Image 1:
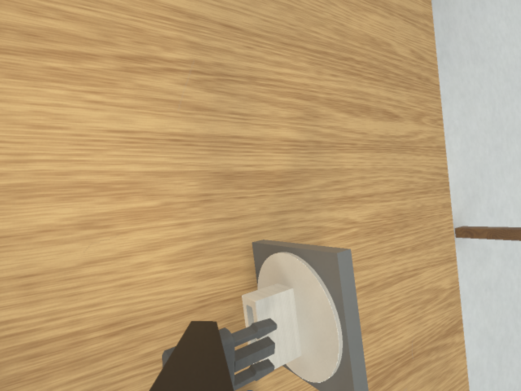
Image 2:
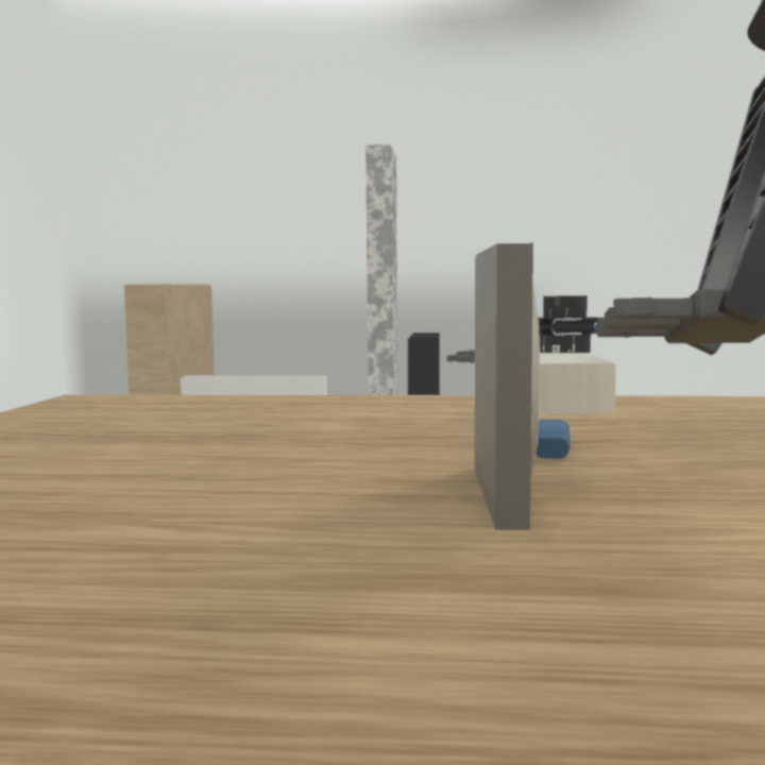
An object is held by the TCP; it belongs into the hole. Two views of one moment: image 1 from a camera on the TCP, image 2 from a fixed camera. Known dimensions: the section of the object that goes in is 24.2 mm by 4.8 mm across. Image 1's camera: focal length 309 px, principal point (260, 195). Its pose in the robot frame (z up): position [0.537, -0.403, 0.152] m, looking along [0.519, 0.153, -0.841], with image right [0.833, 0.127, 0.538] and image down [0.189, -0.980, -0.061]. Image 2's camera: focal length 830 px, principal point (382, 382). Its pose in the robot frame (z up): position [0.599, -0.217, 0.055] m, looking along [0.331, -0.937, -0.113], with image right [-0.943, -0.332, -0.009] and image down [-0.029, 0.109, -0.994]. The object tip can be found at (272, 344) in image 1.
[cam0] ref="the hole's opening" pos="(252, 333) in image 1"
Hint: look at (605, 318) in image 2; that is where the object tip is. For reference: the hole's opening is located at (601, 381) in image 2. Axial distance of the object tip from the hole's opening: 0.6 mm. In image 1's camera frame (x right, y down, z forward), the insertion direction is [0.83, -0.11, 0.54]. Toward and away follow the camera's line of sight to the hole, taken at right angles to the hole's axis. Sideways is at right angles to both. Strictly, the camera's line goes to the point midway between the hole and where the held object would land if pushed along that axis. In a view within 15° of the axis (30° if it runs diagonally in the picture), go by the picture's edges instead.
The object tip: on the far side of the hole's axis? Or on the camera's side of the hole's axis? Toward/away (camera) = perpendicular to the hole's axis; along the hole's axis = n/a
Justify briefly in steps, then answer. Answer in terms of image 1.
Image 1: leading end at (272, 344), hole at (252, 333)
Image 2: leading end at (605, 318), hole at (601, 381)
Let g be the gap along the axis, d the offset away from image 1's camera, and s the offset downward in image 1
s ≈ 6.9 mm
In image 1 it looks -6.0 mm out along the axis: 0.9 g + 0.43 d - 0.01 s = -6.0
In image 2 it looks -16.3 mm across the axis (down is positive): 0.82 d - 0.57 s = -16.3
Solving: g = 0.6 mm, d = -15.1 mm
=> Camera's side

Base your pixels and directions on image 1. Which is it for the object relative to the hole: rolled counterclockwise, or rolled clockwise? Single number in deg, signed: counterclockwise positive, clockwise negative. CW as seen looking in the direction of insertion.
-17

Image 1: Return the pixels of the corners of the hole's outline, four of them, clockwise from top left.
(245, 304), (252, 307), (259, 363), (252, 358)

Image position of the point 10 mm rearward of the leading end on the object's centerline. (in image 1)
(250, 354)

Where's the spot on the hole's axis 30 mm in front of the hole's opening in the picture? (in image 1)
(188, 360)

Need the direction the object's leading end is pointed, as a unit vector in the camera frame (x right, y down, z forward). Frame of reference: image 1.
[0.83, -0.11, 0.54]

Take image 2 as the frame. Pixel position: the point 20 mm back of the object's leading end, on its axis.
(683, 318)

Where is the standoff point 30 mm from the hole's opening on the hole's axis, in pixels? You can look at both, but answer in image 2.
(715, 380)

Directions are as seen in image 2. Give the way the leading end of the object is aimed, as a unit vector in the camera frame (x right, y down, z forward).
[-1.00, 0.00, 0.04]

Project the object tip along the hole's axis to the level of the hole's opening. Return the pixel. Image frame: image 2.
(603, 318)

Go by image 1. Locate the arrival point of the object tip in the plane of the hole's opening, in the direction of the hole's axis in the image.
(273, 343)

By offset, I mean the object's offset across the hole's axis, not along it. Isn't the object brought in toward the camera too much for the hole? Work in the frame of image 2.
Yes

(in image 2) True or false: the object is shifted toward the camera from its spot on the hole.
True
